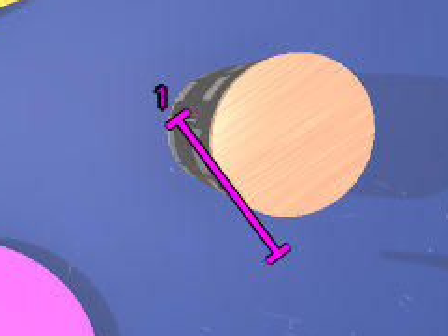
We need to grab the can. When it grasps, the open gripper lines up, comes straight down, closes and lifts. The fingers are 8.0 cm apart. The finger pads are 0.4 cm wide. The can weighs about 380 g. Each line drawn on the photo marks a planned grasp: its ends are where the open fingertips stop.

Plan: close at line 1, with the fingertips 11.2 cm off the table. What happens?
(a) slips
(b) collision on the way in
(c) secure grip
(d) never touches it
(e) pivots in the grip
d
